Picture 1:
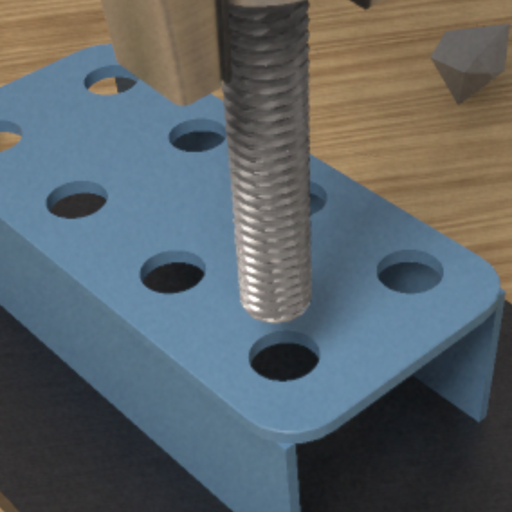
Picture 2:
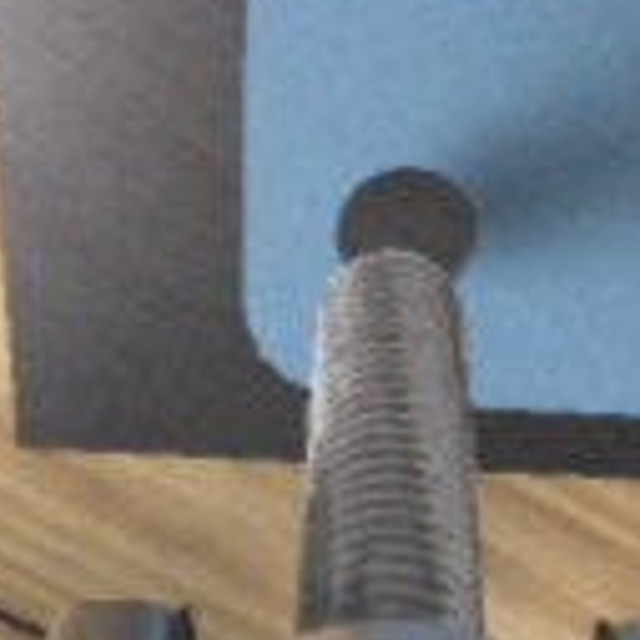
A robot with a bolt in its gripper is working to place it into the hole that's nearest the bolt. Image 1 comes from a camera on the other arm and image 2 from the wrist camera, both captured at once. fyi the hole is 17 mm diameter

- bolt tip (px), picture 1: (276, 299)
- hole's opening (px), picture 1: (284, 355)
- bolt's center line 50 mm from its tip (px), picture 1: (265, 84)
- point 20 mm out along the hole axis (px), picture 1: (279, 288)
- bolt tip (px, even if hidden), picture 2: (391, 312)
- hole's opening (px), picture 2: (407, 235)
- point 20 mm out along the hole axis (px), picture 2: (408, 311)
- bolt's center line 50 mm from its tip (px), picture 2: (390, 597)
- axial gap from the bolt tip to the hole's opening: 18.6 mm
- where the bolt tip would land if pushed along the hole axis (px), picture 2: (391, 241)
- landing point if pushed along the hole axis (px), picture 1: (281, 361)

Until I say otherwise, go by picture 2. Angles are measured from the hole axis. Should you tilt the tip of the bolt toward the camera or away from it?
away

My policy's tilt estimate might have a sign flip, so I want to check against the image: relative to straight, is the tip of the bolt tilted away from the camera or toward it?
The tip is tilted toward the camera.

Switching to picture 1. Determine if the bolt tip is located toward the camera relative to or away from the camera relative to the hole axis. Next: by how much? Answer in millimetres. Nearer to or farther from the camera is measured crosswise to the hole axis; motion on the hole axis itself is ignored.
toward, 1.9 mm

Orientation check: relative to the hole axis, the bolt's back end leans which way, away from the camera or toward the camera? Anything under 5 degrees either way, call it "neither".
neither

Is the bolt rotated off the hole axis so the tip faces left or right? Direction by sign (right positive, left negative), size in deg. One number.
-1
